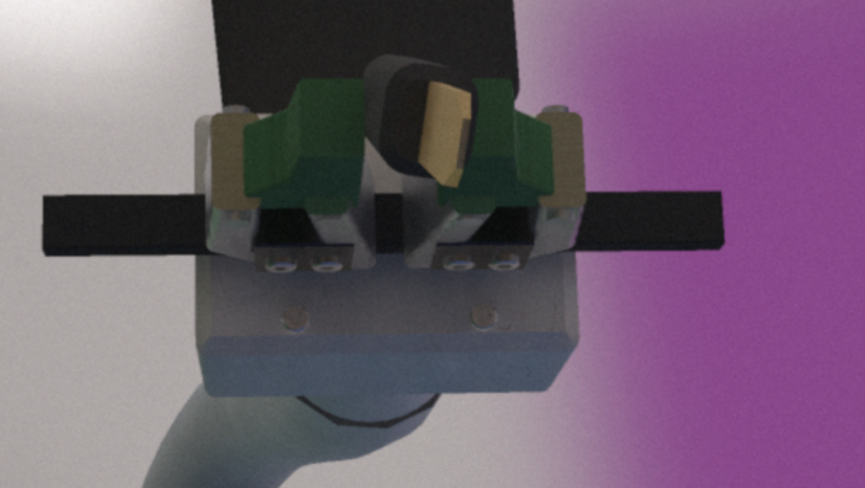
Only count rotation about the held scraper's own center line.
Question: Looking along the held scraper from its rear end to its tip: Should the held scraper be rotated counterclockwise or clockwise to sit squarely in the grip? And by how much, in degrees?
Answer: 8° clockwise

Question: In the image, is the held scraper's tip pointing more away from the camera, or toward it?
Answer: toward

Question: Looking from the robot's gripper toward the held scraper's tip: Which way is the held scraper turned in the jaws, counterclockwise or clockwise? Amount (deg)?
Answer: 8° counterclockwise
